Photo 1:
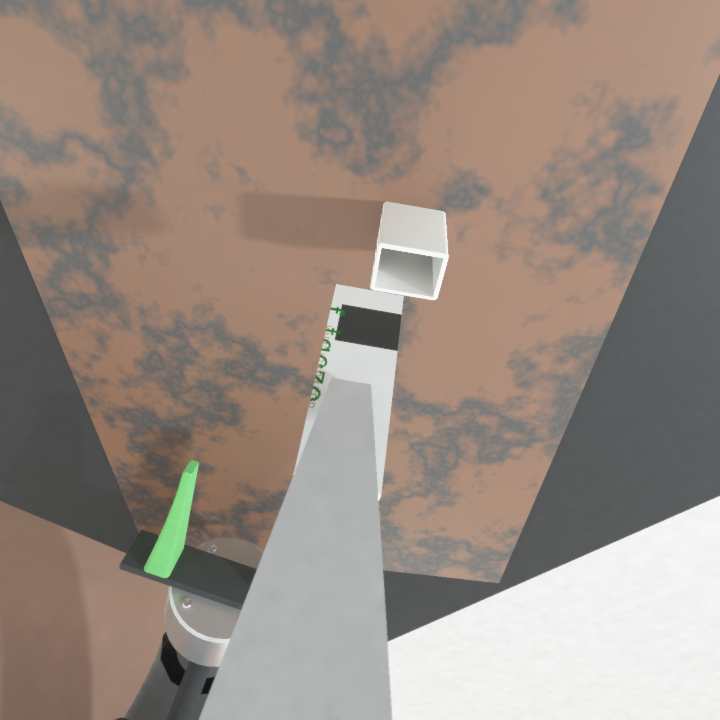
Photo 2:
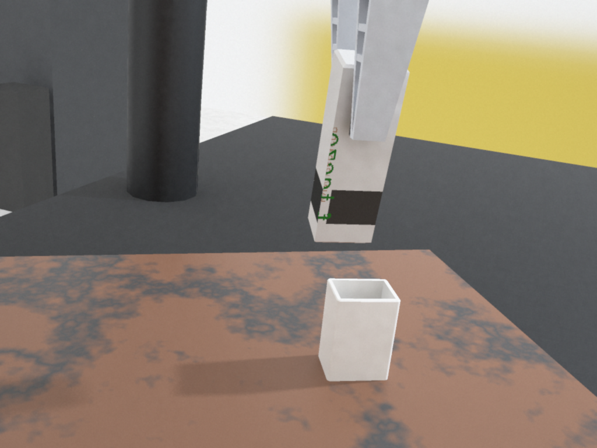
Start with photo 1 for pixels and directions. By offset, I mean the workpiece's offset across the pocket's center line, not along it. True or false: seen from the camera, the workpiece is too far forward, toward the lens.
True

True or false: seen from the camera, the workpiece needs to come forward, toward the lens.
False

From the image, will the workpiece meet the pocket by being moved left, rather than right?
No

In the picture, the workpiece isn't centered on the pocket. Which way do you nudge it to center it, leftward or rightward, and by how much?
Rightward, 13.1 mm

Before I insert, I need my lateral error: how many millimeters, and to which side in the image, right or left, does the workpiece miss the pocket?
13.1 mm, left

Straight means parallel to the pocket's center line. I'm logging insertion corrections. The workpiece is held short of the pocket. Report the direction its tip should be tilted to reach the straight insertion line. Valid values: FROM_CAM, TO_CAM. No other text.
FROM_CAM

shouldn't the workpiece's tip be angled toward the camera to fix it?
no

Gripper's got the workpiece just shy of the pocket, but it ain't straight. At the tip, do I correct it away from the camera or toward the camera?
Away

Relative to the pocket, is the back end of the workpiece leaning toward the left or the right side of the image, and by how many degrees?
Toward the left side, 2 degrees
